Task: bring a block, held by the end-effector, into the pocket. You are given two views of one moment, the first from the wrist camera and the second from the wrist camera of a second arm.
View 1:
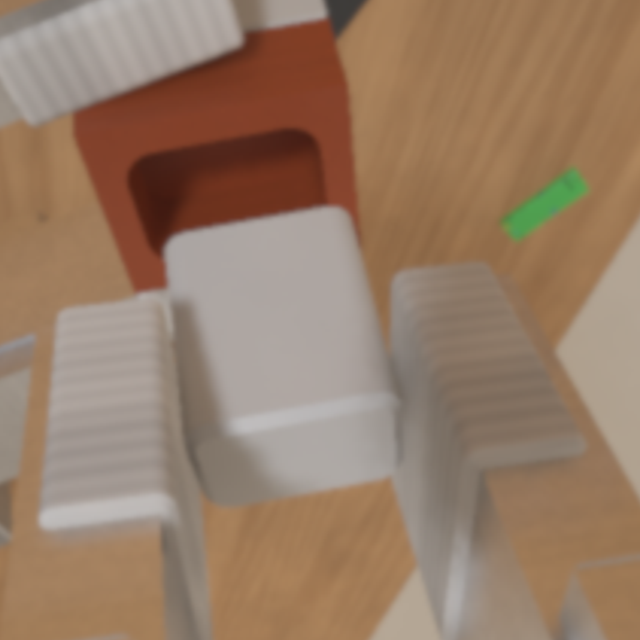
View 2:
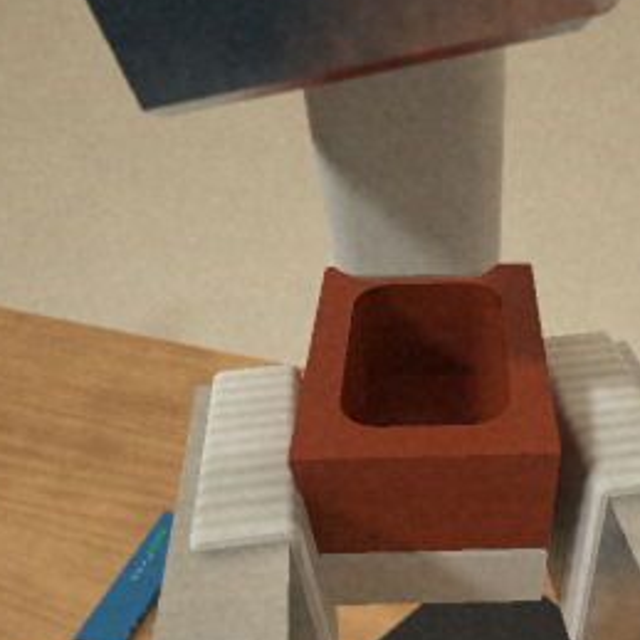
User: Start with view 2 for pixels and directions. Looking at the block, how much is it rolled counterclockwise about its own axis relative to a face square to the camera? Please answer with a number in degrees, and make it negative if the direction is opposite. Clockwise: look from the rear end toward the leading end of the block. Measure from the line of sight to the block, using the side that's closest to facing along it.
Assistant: -3
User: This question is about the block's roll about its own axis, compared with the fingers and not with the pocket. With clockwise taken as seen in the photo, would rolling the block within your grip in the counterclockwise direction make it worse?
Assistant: Yes
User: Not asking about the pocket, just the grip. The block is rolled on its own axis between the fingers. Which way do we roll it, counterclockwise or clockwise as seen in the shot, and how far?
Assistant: Clockwise, 5°
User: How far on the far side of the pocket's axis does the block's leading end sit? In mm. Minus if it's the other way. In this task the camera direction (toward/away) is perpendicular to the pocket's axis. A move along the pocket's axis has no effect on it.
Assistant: 2.4
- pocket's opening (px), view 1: x=231, y=199
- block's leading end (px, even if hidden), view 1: x=264, y=262
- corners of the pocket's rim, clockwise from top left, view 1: x=117, y=159, x=318, y=121, x=331, y=234, x=155, y=267
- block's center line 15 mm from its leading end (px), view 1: x=282, y=363
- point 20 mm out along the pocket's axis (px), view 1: x=251, y=321
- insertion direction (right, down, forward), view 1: [-0.17, -0.83, 0.53]
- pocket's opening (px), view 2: x=426, y=347
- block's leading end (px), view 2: x=419, y=221
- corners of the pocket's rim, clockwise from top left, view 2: x=355, y=285, x=500, y=281, x=513, y=423, x=335, y=428
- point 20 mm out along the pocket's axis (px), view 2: x=411, y=130
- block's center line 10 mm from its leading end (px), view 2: x=411, y=95
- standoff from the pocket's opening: 11.6 mm
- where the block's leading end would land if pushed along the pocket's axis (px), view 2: x=427, y=332
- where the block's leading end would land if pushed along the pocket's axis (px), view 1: x=251, y=195
